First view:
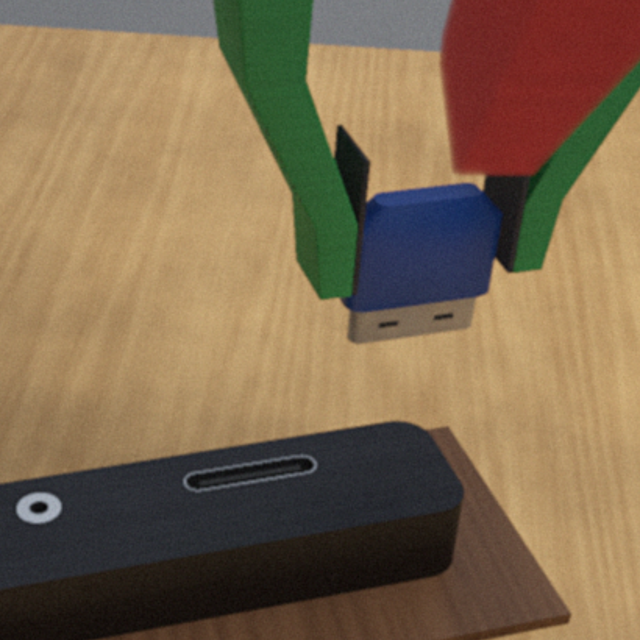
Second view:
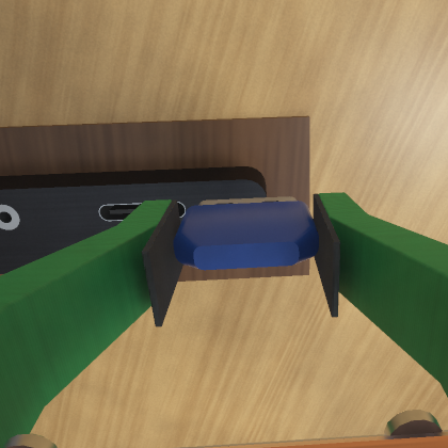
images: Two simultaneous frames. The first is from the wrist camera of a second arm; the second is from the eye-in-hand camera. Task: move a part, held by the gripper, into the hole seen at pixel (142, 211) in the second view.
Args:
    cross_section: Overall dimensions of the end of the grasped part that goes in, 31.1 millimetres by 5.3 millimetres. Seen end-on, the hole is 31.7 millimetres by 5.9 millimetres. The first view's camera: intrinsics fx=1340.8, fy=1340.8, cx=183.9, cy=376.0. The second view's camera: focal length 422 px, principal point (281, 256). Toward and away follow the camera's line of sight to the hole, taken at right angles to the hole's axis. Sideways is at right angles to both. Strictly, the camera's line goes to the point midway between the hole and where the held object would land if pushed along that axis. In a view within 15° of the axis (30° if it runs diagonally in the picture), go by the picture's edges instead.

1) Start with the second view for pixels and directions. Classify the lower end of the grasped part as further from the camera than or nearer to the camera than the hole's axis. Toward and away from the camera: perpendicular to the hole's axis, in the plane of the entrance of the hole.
Nearer

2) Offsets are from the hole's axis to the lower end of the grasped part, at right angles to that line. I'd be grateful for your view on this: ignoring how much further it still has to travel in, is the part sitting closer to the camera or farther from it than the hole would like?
closer

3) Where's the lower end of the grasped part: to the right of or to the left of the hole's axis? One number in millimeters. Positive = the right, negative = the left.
31

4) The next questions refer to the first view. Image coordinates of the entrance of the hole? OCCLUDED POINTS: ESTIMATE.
(250, 472)

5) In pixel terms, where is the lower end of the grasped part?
(409, 330)

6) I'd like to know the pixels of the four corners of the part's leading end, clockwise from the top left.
(344, 333), (464, 316), (473, 328), (352, 345)

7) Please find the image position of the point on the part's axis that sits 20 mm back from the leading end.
(419, 258)

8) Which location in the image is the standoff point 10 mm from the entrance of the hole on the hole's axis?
(252, 440)

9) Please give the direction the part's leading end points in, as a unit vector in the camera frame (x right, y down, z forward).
[-0.01, 0.80, 0.60]

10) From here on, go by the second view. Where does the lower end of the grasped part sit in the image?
(248, 206)

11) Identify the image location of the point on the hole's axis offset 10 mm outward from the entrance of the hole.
(135, 220)

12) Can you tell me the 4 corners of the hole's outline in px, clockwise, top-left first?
(99, 205), (183, 202), (185, 216), (102, 220)

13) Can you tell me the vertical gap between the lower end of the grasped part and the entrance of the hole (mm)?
28

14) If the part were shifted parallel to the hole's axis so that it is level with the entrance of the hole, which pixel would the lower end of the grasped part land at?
(249, 182)

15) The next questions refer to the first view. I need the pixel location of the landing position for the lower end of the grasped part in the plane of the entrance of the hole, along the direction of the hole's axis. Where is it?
(397, 422)

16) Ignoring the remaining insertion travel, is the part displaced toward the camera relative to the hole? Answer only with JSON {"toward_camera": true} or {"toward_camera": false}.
{"toward_camera": false}

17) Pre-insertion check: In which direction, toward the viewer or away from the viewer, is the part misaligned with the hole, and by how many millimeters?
Away from the viewer, 24 mm

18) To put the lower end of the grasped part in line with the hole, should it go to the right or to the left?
Left

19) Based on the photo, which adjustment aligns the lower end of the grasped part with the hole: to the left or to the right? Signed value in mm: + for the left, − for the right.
34
